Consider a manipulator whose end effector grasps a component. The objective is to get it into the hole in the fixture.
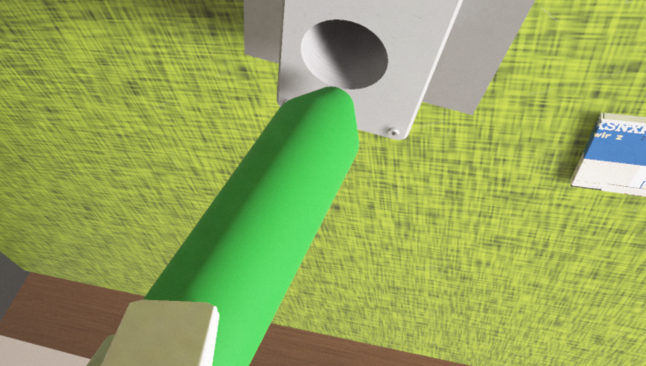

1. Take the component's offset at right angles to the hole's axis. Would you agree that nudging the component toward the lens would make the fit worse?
No

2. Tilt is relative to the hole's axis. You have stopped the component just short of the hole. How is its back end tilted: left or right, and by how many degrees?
Left, 8.6°

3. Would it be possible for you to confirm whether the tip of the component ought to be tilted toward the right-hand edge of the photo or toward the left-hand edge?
It ought to be tilted toward the left-hand edge.

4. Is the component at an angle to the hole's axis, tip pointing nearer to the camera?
No
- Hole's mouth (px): (343, 56)
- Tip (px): (334, 103)
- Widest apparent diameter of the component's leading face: 40 px
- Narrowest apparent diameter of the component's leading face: 31 px
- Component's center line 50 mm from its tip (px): (272, 206)
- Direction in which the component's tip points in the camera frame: [0.39, -0.68, 0.62]
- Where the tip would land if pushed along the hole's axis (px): (341, 82)
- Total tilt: 11.8°
